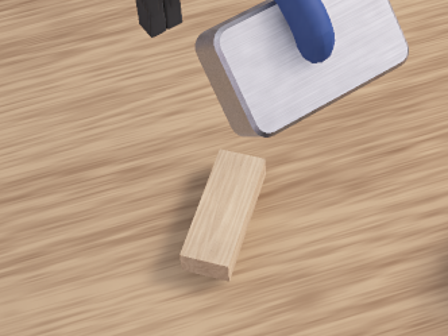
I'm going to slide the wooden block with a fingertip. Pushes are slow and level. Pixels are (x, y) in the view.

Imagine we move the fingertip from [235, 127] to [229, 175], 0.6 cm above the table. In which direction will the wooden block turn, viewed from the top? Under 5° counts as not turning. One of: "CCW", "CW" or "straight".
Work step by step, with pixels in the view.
In the view, it goes mostly down.
The center of mass is at [224, 213].
The push's line passes through the center of mass.
Pushing down, through the center of mass, slides it with almost no turn.
Answer: straight
